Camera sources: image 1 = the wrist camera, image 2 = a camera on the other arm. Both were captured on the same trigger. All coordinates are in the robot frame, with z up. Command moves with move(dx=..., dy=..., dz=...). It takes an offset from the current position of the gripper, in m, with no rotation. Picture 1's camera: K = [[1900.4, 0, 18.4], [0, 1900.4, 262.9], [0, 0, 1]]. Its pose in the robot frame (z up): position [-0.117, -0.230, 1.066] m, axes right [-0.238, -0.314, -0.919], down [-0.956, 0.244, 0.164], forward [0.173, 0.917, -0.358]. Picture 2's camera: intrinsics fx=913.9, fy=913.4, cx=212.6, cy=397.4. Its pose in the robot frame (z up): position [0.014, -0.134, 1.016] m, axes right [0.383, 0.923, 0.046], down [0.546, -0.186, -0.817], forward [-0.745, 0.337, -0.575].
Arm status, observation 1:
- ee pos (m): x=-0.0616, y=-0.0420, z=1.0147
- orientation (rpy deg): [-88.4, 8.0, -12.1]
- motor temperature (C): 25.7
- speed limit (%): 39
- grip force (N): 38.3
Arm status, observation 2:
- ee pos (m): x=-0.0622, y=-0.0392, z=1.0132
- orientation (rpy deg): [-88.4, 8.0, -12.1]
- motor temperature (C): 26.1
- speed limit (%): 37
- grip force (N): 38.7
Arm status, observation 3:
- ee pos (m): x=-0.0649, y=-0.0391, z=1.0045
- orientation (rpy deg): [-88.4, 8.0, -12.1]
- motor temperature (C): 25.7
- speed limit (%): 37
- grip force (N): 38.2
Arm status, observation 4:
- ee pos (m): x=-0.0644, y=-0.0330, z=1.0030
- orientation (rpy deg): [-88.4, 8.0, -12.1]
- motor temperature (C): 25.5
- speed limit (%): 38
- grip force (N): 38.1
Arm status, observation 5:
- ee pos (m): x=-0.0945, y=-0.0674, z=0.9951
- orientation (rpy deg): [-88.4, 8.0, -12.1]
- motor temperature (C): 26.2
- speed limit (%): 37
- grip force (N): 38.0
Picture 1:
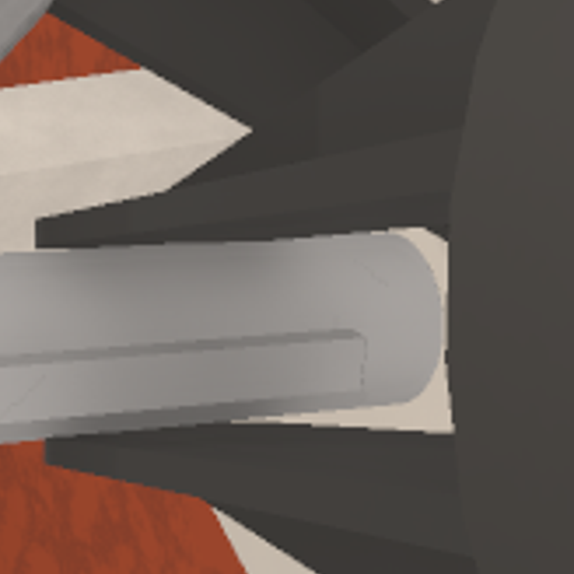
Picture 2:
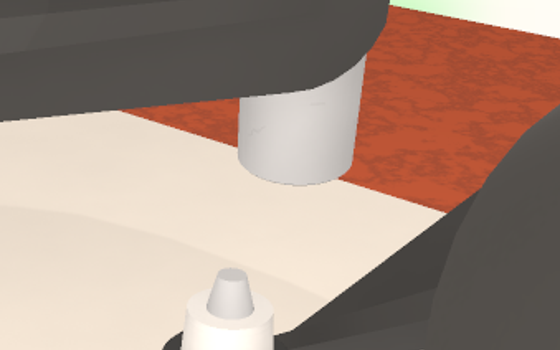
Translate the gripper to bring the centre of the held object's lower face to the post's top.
move(dx=0.0181, dy=-0.0173, dz=-0.0071)
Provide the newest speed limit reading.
37%
